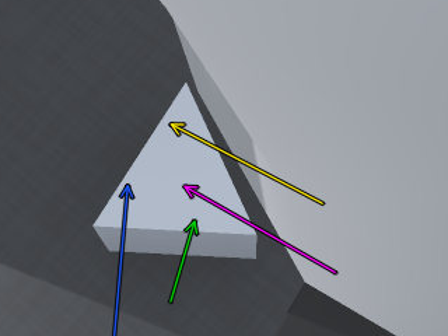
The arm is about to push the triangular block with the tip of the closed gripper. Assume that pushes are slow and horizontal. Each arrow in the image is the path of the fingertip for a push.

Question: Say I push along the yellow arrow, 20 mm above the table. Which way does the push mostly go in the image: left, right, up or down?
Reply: left

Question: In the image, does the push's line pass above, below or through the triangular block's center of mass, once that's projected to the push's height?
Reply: Above it

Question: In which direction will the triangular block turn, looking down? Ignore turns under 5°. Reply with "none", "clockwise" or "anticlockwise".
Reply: anticlockwise
